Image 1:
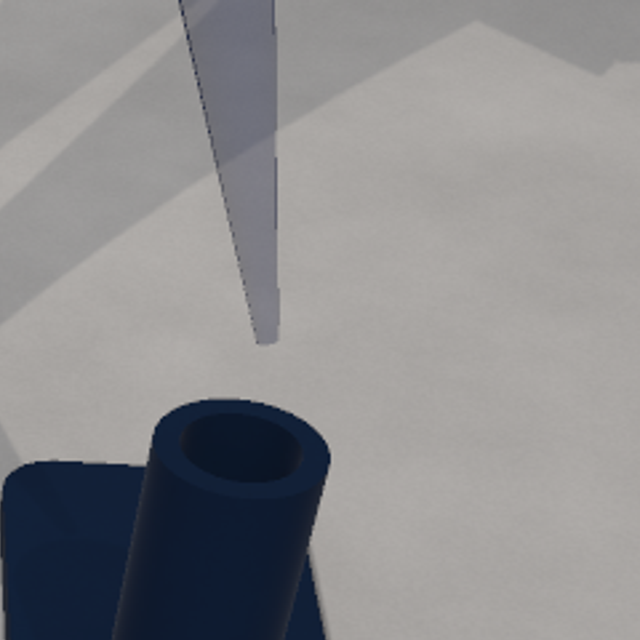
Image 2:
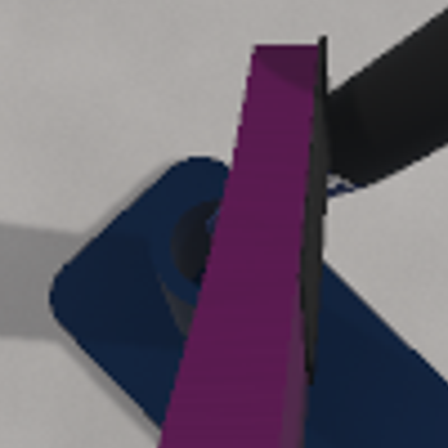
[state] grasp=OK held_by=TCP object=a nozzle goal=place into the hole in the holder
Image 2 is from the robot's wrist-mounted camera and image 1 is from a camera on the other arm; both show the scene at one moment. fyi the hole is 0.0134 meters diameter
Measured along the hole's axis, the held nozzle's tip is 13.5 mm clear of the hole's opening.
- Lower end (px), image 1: (267, 341)
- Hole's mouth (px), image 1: (241, 447)
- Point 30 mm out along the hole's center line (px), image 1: (297, 203)
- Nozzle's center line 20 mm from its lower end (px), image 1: (245, 157)
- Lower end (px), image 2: (212, 226)
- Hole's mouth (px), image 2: (216, 244)
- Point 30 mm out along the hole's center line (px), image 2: (208, 196)
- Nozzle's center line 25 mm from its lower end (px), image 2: (279, 184)
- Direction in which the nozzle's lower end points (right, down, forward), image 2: [-0.45, 0.26, 0.86]
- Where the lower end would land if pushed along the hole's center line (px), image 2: (216, 246)
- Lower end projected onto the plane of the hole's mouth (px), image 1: (243, 446)

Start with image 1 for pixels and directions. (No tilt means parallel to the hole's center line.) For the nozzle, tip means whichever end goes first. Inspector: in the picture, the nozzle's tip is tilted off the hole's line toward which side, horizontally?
Right

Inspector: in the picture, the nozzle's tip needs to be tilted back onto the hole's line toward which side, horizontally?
Left

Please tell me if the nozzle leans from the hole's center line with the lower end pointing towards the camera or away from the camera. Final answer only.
Towards

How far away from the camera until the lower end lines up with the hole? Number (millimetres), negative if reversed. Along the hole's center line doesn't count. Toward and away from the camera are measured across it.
0
